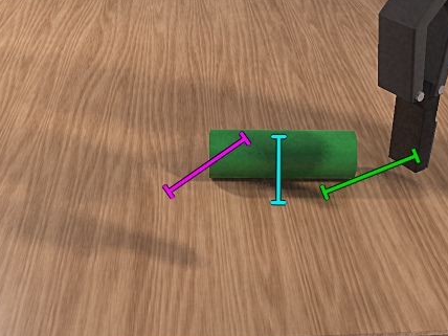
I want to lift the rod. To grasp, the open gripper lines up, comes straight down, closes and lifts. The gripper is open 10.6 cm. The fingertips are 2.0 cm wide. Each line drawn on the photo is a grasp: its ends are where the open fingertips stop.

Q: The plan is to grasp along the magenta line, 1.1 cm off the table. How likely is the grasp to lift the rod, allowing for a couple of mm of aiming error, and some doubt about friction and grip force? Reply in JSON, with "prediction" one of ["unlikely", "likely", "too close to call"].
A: {"prediction": "unlikely"}
